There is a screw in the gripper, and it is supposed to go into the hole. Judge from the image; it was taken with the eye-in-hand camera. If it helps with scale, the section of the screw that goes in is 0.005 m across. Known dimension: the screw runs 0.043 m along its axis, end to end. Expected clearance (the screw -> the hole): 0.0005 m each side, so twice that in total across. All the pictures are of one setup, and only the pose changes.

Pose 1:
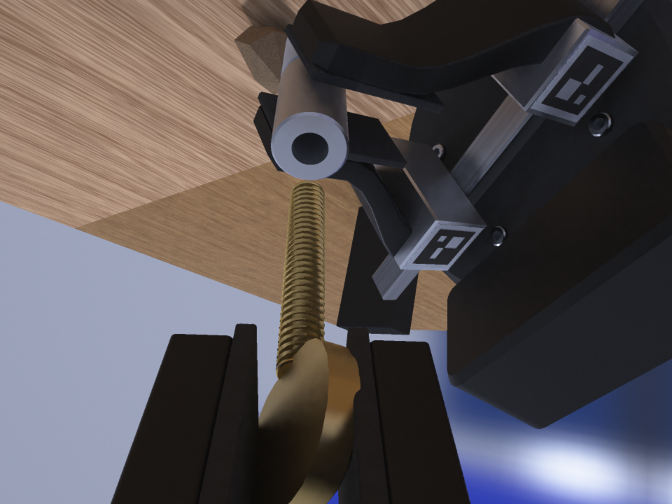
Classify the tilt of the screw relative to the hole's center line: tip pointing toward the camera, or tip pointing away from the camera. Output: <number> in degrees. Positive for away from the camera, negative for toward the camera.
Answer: 0.1
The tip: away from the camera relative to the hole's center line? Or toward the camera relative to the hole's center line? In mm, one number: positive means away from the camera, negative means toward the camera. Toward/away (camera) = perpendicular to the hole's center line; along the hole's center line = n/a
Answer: 0.0

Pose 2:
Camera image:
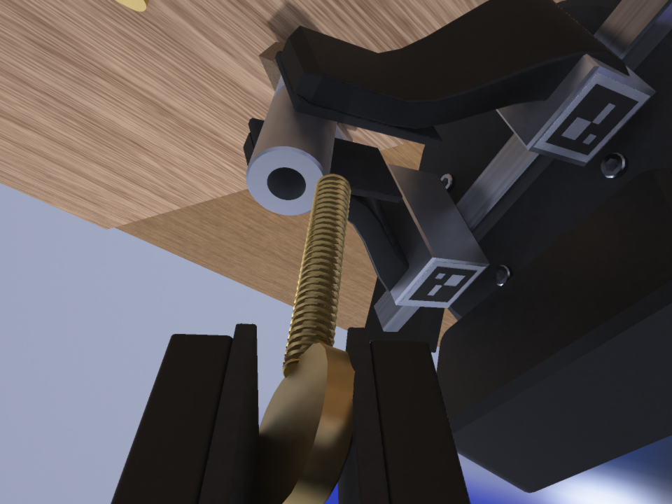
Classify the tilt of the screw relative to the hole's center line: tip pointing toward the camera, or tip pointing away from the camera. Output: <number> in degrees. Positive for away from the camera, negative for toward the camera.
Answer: -3.7
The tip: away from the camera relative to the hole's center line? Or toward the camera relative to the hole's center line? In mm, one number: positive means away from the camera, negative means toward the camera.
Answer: -4.2

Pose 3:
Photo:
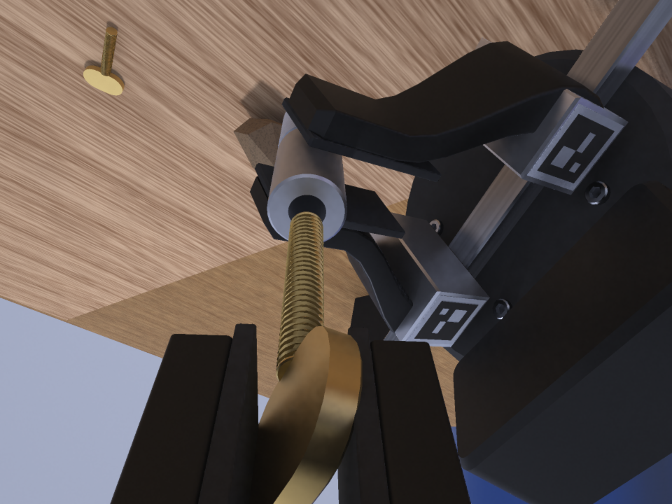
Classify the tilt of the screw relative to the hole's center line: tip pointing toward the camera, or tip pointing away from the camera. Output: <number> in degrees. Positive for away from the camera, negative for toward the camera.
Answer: 0.0
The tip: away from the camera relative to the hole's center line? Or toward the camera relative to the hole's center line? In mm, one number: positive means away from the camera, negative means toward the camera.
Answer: 0.0
